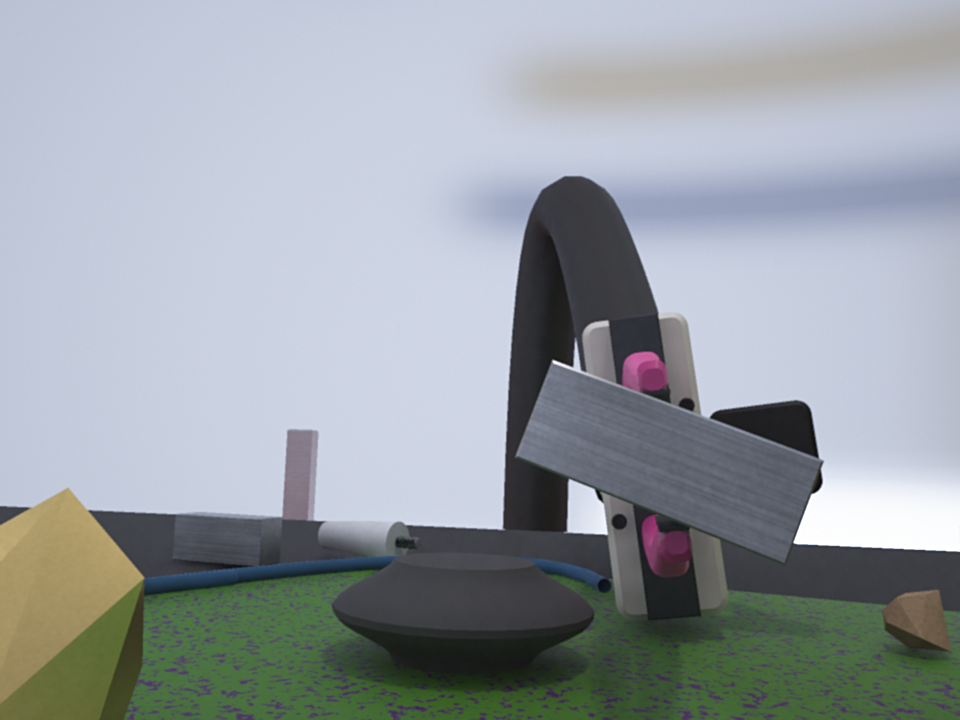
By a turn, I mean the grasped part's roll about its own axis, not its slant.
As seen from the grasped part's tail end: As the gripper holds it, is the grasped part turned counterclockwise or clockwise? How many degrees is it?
Counterclockwise, 28°
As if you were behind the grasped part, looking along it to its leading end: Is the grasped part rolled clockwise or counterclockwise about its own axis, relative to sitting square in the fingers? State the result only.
Counterclockwise
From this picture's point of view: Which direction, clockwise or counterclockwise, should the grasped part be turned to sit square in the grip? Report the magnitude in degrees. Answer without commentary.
Counterclockwise, 28°
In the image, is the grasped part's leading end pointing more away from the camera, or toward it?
Toward
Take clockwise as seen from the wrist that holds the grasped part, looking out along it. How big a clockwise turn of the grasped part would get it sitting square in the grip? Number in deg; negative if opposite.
28
